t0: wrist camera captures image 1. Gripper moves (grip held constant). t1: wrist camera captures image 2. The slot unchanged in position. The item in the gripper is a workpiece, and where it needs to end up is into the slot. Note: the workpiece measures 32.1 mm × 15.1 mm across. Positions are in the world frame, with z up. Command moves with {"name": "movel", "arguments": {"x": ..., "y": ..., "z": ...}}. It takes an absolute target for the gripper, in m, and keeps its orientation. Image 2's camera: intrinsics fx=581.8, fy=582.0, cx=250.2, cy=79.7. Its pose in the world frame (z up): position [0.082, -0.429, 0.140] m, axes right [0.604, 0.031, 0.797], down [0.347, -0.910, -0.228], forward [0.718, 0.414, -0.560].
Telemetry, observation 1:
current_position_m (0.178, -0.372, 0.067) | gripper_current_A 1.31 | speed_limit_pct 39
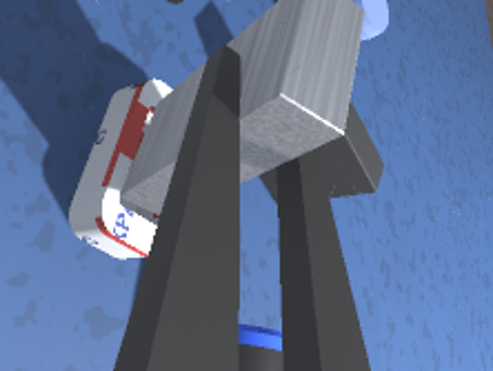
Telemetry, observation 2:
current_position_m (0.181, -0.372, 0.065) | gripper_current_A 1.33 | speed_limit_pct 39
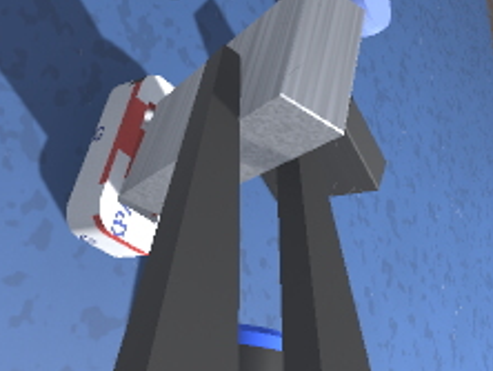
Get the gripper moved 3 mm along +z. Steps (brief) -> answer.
Now at (0.181, -0.372, 0.065)
Move by (0.000, 0.000, 0.003)
x: 0.181 + 0.000 = 0.181
y: -0.372 + 0.000 = -0.372
z: 0.065 + 0.003 = 0.068
Final answer: {"name": "movel", "arguments": {"x": 0.181, "y": -0.372, "z": 0.068}}

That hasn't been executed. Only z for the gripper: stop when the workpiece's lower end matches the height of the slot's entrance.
{"name": "movel", "arguments": {"x": 0.181, "y": -0.372, "z": 0.062}}

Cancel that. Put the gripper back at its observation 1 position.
{"name": "movel", "arguments": {"x": 0.178, "y": -0.372, "z": 0.067}}
